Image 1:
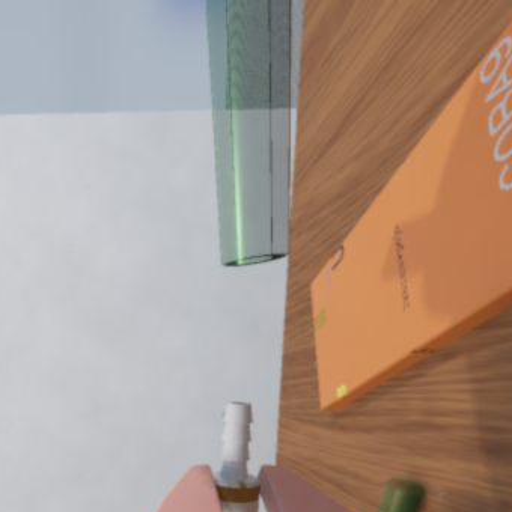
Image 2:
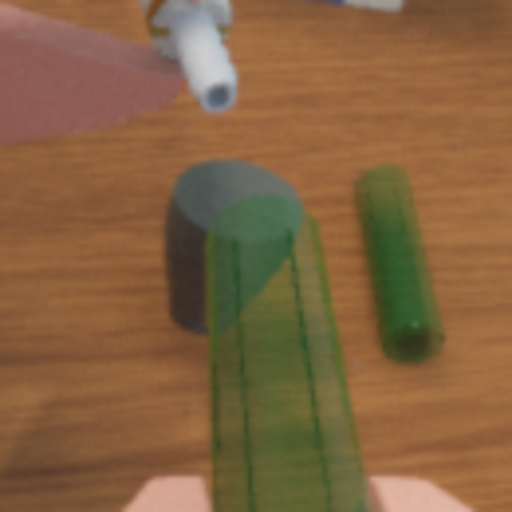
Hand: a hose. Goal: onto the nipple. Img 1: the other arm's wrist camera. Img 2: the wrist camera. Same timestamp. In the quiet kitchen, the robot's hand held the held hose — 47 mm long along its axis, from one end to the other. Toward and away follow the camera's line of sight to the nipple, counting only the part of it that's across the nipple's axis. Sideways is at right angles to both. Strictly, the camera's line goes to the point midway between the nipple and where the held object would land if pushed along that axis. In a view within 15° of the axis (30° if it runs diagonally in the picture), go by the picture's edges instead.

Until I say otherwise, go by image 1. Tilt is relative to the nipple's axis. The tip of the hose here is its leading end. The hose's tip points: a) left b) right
b

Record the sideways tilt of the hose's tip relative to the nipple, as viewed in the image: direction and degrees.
Right, 6°

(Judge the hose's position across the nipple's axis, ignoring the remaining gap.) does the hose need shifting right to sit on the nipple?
no

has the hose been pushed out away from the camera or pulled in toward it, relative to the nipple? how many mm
pulled in toward the camera, 0.9 mm

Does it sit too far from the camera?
No.

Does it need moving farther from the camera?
Yes.

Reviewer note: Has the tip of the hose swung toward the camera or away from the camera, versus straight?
The tip has swung 16° away from the camera.

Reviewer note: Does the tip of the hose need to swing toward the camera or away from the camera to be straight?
The tip needs to swing 16° toward the camera.
